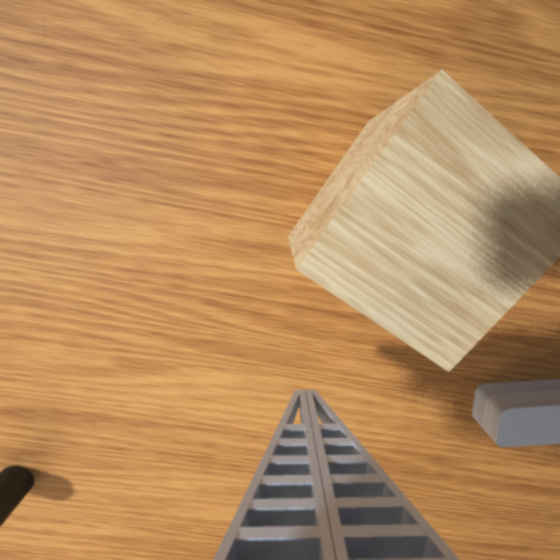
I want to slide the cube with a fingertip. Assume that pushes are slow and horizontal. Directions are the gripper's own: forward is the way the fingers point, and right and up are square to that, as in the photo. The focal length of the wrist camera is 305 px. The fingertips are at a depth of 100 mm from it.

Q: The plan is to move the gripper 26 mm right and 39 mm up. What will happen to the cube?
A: It slides along with almost no turn.
